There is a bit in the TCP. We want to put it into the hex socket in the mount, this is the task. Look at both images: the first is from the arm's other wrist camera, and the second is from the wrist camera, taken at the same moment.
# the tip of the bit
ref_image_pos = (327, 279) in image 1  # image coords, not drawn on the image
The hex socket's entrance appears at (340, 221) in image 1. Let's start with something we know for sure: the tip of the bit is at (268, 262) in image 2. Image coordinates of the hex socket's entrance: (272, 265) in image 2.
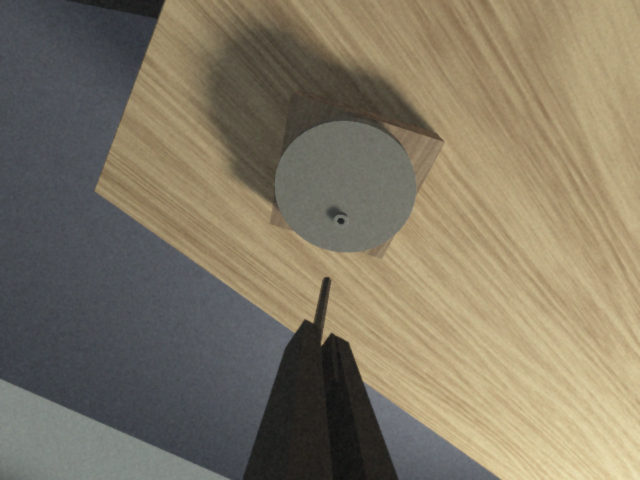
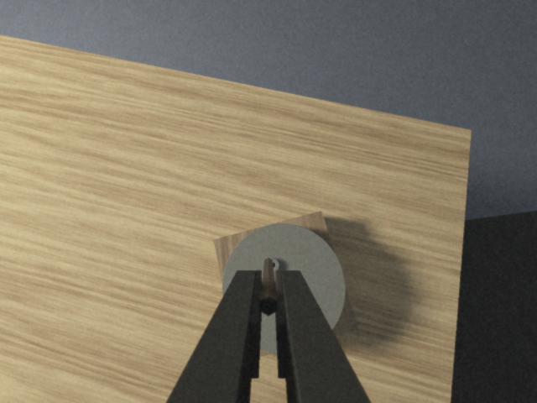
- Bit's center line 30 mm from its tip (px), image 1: (320, 315)
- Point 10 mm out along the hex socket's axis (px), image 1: (339, 227)
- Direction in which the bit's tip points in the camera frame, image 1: [0.14, -0.48, 0.86]
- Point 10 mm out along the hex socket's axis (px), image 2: (272, 266)
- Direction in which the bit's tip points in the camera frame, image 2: [0.00, 0.11, 0.99]
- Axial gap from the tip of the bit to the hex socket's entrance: 61.1 mm
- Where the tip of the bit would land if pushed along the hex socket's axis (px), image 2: (270, 256)
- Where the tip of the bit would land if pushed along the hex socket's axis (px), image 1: (337, 228)
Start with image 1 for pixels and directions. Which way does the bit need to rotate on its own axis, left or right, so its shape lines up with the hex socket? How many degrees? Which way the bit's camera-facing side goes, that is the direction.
Unclear from this view: somewhere between 43° left and 7° left. A closer look or another angle would help.
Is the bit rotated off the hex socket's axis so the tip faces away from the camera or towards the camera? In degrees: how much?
Away, 6°
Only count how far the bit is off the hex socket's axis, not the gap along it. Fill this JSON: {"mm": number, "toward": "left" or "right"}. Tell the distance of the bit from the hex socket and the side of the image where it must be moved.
{"mm": 1.2, "toward": "right"}
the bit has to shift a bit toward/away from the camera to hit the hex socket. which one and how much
toward, 7.4 mm
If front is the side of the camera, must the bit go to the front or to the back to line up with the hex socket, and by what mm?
To the front, 7.4 mm.
